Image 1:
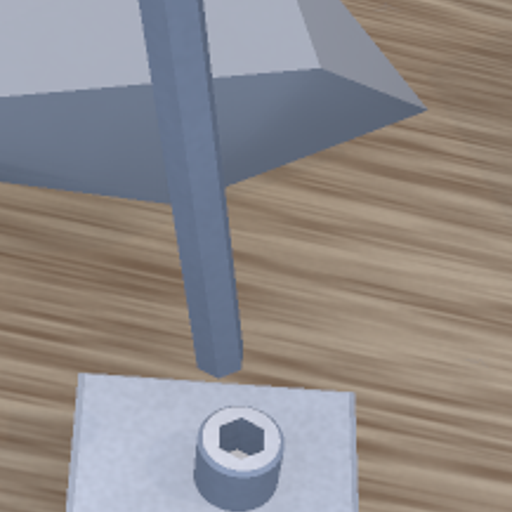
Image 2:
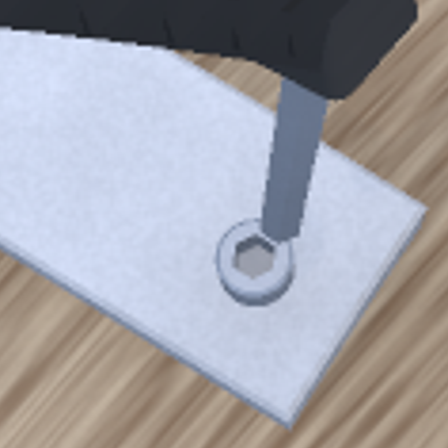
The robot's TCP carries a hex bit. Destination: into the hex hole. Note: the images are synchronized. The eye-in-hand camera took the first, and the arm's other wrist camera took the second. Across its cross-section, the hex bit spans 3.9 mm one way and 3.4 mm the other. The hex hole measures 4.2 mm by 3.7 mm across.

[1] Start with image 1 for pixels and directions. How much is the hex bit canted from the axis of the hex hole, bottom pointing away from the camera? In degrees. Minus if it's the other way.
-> 1

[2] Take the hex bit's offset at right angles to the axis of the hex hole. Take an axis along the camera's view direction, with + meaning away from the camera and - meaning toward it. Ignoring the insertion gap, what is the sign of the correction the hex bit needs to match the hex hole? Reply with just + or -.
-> -

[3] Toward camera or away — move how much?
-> 1 mm toward the camera.

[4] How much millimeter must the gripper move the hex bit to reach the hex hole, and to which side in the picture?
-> 2 mm to the right

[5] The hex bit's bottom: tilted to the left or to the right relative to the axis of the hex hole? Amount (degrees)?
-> right, 9°

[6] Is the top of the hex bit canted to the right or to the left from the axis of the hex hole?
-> left
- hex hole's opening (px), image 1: (241,438)
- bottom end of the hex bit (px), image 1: (220,360)
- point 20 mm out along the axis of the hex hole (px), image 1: (264,277)
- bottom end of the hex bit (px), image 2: (280,223)
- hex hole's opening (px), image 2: (254,256)
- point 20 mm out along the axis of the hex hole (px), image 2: (243,202)
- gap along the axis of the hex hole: 8 mm
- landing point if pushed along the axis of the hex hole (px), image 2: (282,244)
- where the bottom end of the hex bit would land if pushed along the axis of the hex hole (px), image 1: (213,421)

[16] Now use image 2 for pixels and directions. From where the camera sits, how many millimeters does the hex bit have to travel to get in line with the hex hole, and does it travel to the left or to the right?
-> 3 mm, to the left

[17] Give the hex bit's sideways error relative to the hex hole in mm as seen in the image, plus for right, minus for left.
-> +3 mm
